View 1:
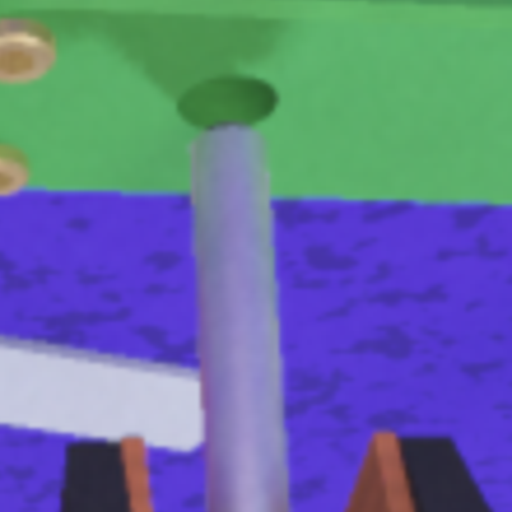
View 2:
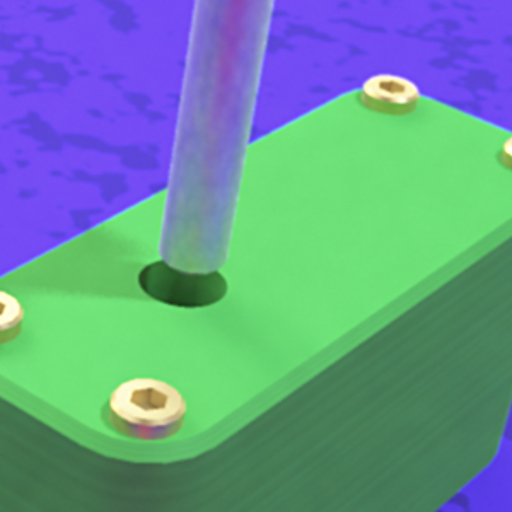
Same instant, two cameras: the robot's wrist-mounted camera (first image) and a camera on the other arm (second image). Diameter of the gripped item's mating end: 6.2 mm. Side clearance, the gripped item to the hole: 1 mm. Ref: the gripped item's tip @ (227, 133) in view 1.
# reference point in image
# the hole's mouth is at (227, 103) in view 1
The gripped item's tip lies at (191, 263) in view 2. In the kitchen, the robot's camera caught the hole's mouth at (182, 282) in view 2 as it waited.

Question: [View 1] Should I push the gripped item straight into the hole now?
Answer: Yes. It's lined up and straight, so push it straight in.
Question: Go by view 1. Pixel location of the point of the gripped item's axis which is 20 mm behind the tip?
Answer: (240, 366)
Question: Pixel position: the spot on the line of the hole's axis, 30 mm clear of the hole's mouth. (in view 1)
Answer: (257, 454)
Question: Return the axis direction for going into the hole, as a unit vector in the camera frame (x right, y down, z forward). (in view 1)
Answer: [-0.03, -0.93, 0.36]
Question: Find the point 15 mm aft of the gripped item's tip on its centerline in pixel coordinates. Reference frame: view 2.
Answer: (215, 116)
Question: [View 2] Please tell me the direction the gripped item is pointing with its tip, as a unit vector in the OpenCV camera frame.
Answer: [-0.11, 0.78, 0.62]
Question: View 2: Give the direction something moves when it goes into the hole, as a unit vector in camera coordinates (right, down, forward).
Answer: [-0.09, 0.80, 0.59]
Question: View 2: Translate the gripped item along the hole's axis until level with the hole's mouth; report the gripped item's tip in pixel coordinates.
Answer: (188, 285)
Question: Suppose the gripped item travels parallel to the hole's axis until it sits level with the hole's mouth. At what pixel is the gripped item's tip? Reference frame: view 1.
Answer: (225, 108)
